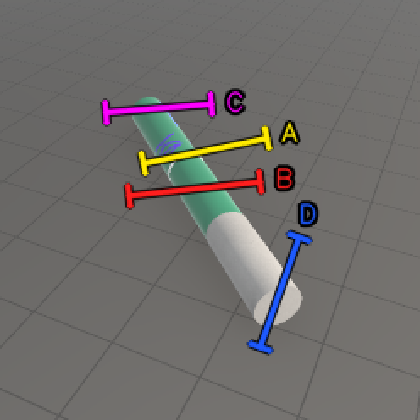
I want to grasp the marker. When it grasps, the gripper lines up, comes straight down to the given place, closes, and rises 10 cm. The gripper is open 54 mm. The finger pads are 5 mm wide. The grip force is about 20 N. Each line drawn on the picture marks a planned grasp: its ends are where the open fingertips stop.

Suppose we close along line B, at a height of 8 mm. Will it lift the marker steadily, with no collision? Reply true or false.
true
